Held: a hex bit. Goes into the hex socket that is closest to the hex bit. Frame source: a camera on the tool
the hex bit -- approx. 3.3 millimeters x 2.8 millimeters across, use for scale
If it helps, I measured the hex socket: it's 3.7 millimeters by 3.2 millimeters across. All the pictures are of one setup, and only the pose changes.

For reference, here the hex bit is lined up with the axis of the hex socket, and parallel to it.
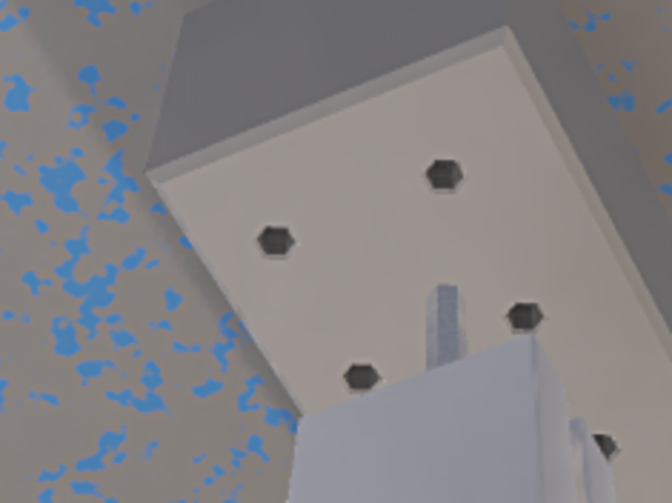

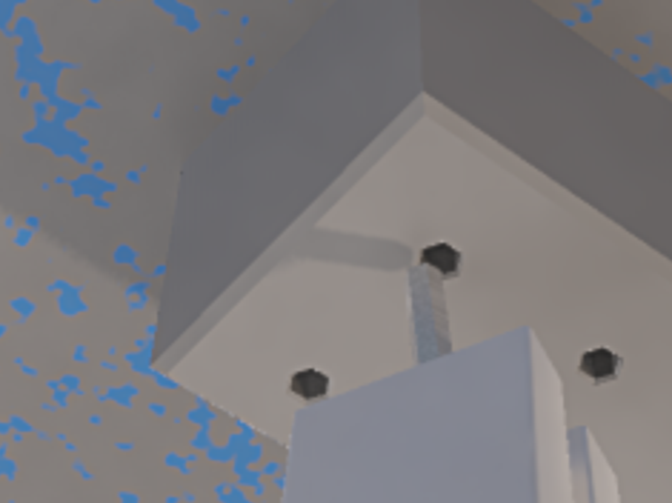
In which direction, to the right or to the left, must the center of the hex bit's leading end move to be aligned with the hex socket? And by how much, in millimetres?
1.5 mm right
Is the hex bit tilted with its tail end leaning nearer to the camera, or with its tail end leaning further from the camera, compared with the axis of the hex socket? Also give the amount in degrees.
4° further
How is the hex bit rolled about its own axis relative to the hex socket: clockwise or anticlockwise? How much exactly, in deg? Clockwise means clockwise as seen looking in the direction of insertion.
1° clockwise
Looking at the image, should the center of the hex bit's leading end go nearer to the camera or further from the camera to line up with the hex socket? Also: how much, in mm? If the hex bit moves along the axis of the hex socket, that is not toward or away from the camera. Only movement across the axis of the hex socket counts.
0.2 mm further

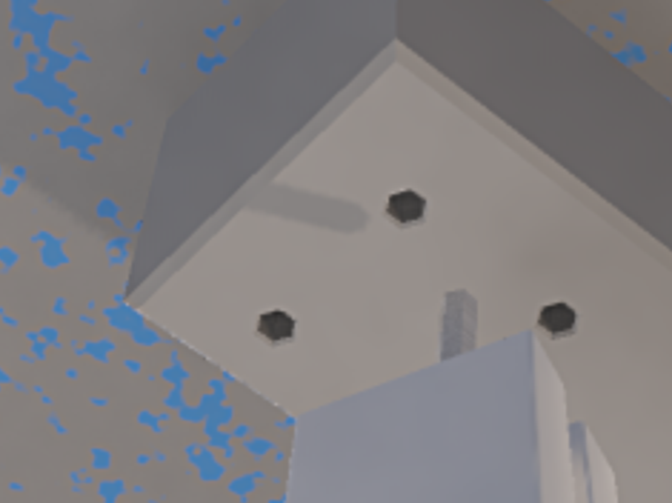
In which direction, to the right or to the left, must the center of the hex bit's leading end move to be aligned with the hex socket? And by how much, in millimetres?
4.5 mm left
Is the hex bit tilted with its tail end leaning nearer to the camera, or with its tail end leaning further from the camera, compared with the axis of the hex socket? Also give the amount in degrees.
1° nearer
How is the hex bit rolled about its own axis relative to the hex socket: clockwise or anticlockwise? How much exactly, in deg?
4° clockwise
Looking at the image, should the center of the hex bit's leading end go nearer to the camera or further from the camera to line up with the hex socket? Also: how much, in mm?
3.8 mm nearer
